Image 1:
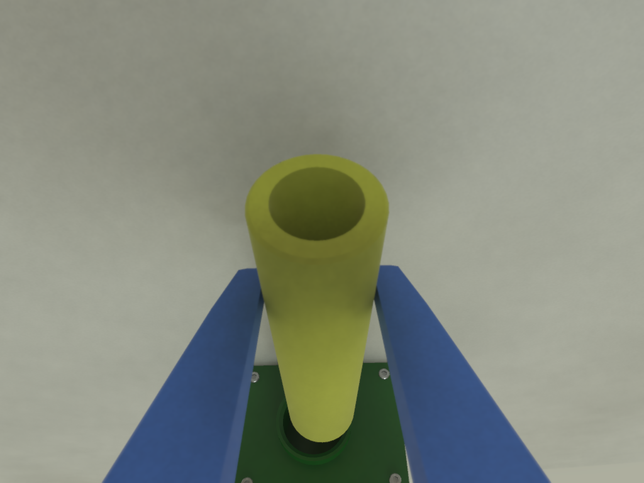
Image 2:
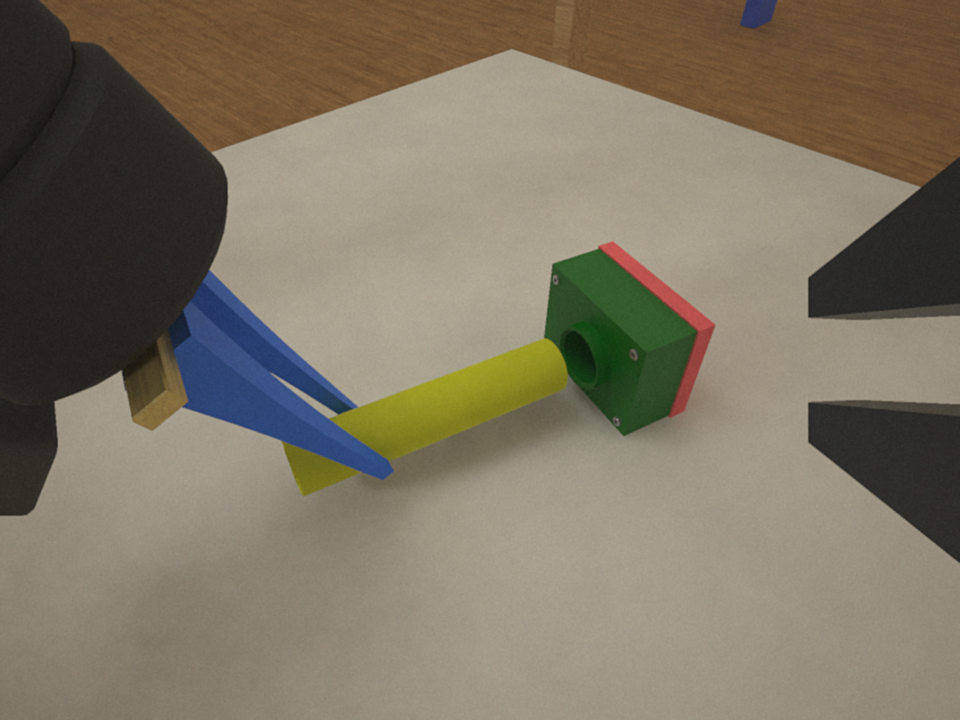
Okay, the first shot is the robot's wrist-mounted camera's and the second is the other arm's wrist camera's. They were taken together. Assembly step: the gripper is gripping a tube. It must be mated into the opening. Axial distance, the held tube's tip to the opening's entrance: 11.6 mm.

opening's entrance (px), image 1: [313, 419]
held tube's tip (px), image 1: [321, 407]
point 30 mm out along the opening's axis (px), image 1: [312, 396]
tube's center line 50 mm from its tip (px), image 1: [320, 357]
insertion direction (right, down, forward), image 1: [0.01, 0.59, 0.81]
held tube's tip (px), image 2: [551, 364]
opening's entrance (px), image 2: [577, 358]
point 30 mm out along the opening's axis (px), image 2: [521, 380]
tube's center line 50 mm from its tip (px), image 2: [453, 403]
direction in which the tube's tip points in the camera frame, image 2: [0.88, -0.33, 0.35]
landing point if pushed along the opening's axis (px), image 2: [572, 356]
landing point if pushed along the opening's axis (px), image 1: [321, 416]
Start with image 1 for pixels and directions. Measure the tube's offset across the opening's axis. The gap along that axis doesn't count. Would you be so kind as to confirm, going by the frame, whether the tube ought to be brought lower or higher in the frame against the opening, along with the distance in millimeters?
Lower, 1.5 mm
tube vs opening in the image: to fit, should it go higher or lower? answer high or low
low
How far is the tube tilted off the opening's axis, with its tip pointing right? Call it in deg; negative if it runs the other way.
0
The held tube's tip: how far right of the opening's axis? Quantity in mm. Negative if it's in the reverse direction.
3.2
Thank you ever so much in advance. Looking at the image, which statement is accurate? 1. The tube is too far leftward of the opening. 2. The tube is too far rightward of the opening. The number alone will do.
2
